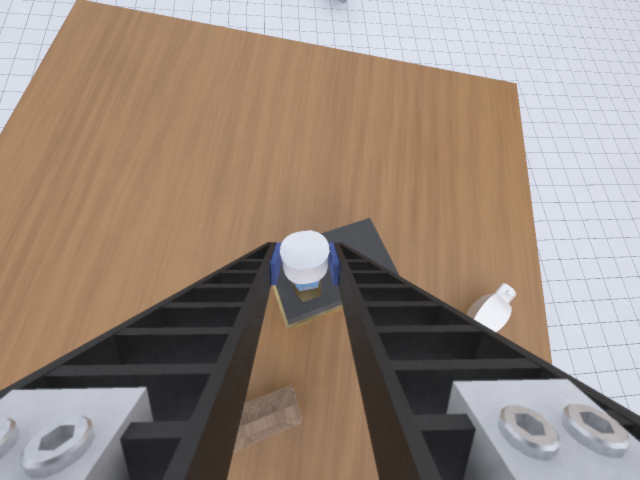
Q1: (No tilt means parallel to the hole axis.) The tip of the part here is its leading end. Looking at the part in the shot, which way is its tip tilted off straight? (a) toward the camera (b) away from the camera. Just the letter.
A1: a
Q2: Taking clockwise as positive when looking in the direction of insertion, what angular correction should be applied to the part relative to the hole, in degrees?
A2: -10°
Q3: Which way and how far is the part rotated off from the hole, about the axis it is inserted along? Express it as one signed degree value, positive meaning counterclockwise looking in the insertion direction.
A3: -10°
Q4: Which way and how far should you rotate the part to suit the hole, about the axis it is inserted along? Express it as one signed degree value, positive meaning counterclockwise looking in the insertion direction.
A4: +10°
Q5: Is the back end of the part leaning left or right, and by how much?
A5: Left, 2°
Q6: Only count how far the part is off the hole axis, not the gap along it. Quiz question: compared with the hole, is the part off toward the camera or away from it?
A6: Away from it
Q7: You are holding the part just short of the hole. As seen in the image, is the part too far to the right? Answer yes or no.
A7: No
